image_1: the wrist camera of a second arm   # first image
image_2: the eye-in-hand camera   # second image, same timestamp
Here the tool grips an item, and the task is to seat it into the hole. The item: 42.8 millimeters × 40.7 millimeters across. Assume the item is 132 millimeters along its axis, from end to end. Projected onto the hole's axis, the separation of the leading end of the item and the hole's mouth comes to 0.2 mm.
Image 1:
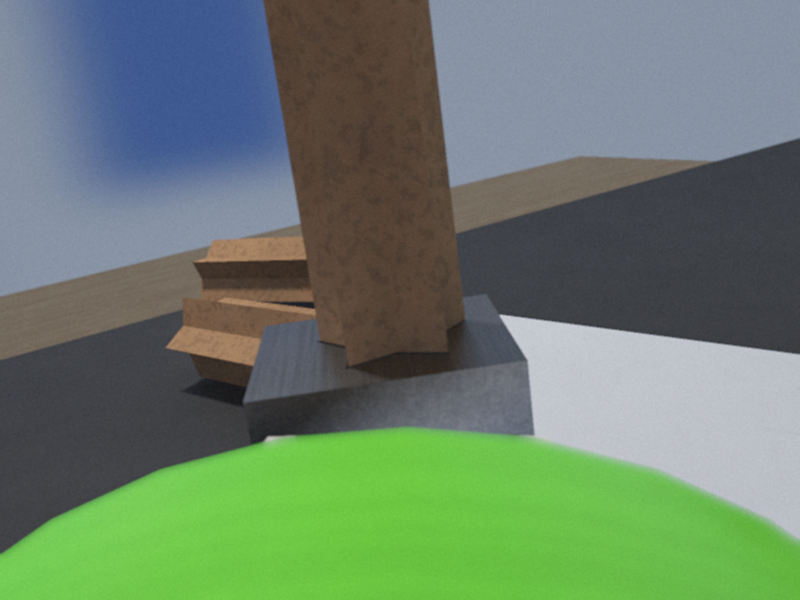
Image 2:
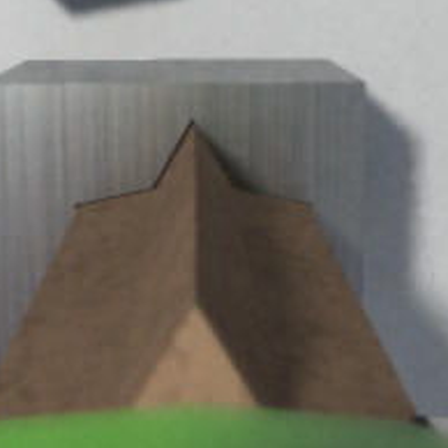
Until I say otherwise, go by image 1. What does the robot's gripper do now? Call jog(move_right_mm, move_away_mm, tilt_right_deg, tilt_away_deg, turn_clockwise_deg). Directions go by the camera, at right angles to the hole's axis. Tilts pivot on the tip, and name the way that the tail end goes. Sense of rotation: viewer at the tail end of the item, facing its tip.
jog(-0.3, -0.3, 0, 0, 0)
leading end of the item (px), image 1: (394, 337)
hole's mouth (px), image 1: (393, 338)
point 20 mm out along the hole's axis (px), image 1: (383, 270)
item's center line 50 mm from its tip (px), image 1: (369, 161)
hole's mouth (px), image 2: (193, 242)
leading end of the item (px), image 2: (194, 241)
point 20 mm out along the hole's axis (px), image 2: (193, 267)
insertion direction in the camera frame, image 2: [0.01, -0.18, 0.98]
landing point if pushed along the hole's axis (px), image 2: (194, 241)
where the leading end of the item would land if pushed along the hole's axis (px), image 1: (394, 338)
